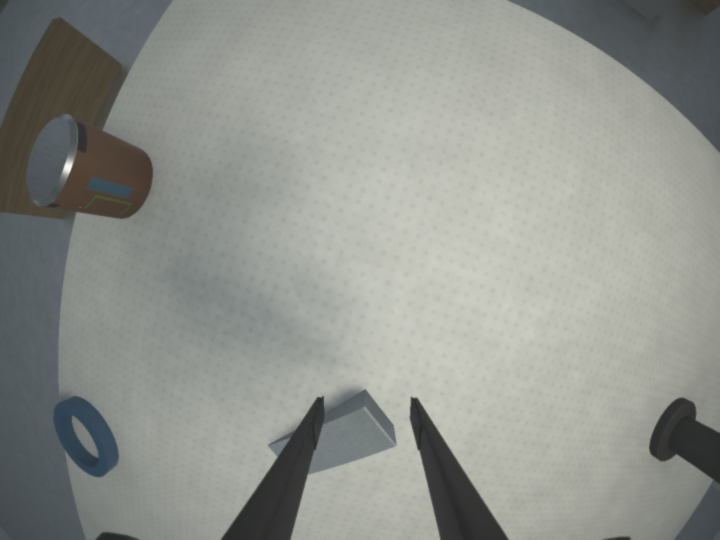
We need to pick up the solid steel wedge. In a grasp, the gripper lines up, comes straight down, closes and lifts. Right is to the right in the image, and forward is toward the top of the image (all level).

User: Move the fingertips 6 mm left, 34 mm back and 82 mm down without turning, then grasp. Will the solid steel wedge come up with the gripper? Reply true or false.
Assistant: false
